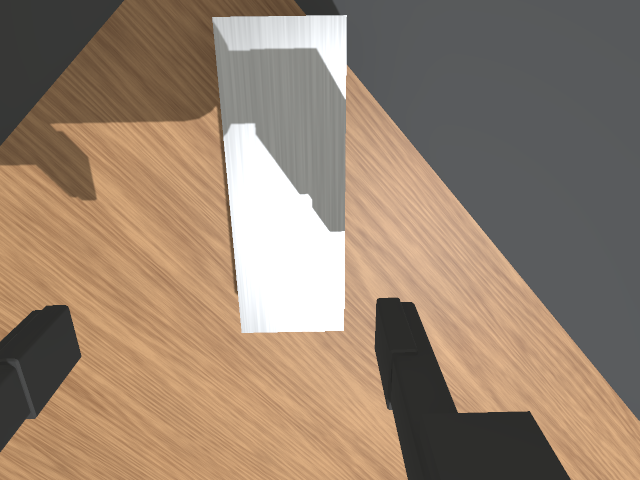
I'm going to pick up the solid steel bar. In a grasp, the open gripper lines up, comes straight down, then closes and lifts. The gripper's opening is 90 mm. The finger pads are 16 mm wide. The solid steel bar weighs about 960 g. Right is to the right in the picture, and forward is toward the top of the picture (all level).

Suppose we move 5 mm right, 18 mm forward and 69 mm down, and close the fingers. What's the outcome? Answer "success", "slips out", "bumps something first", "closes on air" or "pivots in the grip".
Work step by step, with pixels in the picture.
Open fingertips: (157, 202) and (369, 198)
Their height above the table: 4 mm
Way in: clear.
The fingers overlap it by 18 mm from their tips.
Width at the pads: 44 mm
Once gripped, the pads press on it head-on.
Weight: about 960 g
Center of mass: (288, 187), 8 mm horizontally from the middle of where it's gripped
The pads can hold that.
Answer: success

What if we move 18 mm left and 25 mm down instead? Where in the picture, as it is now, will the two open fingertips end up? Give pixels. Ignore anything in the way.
(56, 291) and (313, 285)

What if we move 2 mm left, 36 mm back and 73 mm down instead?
(160, 307) and (348, 303)
